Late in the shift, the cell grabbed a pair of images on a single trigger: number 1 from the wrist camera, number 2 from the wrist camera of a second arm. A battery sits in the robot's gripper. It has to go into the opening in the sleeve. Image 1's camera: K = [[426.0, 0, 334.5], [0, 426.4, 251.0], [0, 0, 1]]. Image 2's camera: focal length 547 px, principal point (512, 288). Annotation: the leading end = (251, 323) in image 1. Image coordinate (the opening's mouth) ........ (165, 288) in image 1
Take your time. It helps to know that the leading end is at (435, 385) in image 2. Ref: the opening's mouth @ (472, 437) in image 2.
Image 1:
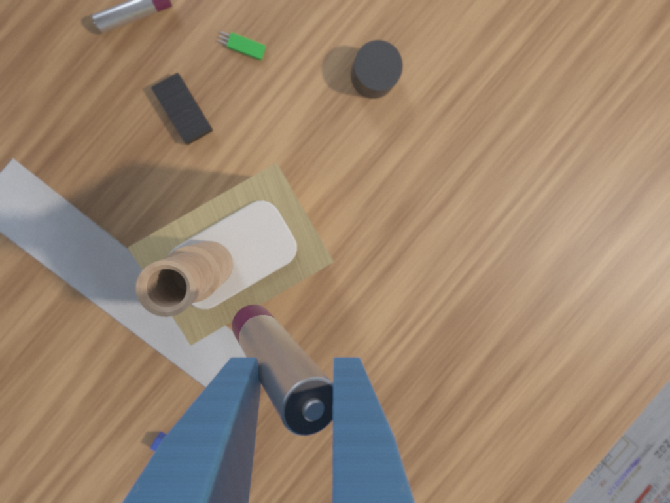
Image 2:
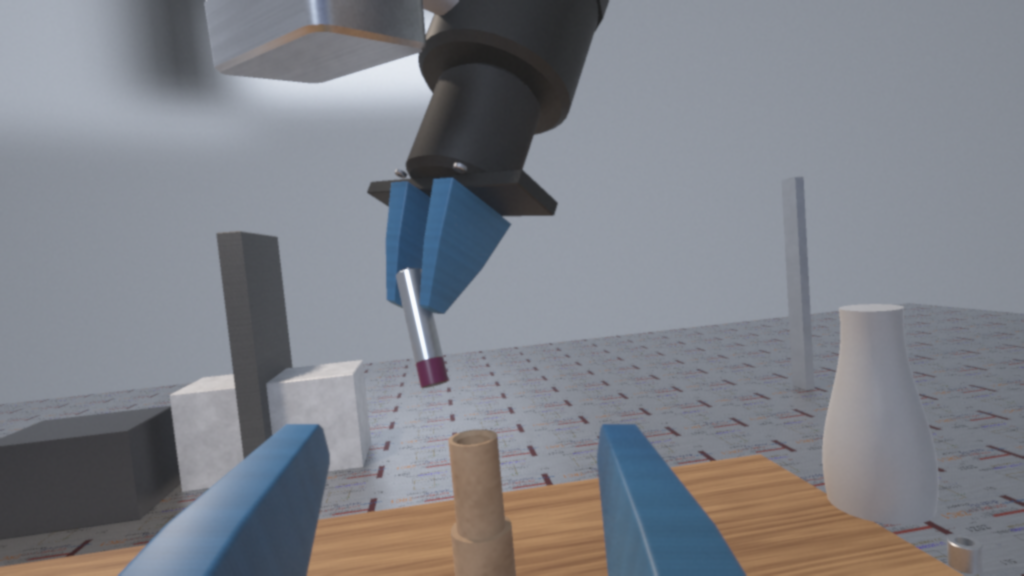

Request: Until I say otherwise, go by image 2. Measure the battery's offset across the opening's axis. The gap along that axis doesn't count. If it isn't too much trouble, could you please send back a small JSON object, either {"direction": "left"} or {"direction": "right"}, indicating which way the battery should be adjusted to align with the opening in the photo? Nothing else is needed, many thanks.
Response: {"direction": "right"}
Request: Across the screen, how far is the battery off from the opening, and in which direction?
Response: 11.2 mm to the left
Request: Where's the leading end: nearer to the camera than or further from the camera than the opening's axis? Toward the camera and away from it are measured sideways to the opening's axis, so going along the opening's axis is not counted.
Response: further
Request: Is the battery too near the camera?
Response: No
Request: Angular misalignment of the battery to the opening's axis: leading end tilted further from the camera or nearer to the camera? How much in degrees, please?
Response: 17.2° nearer
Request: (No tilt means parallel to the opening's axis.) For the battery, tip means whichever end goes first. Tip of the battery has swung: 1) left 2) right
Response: 2
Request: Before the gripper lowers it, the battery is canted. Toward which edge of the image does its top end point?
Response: Left
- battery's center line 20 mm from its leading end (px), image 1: (272, 352)
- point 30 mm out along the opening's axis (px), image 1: (124, 311)
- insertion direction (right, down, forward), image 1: [-0.10, -0.08, 0.99]
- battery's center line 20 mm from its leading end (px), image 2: (423, 332)
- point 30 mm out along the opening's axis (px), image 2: (464, 347)
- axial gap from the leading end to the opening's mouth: 13.3 mm
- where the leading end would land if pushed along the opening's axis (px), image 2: (438, 420)
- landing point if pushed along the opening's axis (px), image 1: (256, 312)
